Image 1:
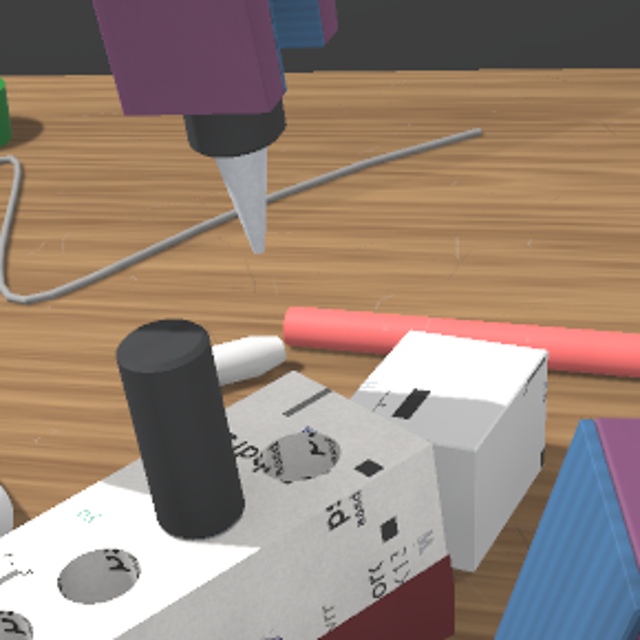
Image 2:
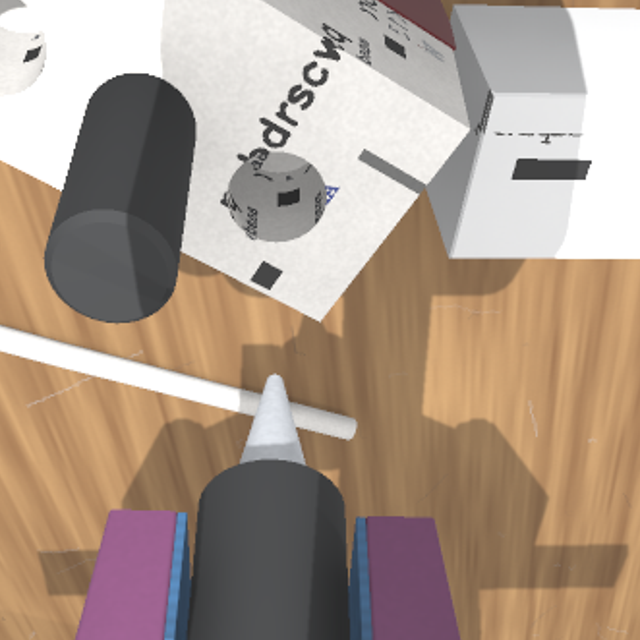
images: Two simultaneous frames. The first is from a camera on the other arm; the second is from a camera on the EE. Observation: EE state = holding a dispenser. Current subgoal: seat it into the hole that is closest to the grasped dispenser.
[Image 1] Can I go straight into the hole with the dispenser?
Yes. It's lined up and straight, so push it straight in.
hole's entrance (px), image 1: (299, 456)
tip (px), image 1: (259, 251)
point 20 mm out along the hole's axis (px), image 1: (282, 363)
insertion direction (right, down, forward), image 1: [0.25, 0.81, 0.52]
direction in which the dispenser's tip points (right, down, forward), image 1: [0.25, 0.81, 0.53]
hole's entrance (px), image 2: (276, 198)
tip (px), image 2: (274, 380)
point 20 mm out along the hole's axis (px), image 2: (274, 277)
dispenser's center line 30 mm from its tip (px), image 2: (269, 573)
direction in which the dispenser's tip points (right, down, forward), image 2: [0.03, -0.74, 0.68]
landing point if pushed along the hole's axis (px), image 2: (279, 195)
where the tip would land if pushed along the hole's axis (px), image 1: (297, 454)
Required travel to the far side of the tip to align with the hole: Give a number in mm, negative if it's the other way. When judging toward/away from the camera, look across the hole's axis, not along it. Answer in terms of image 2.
0
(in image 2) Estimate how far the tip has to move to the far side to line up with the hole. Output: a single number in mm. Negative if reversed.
0
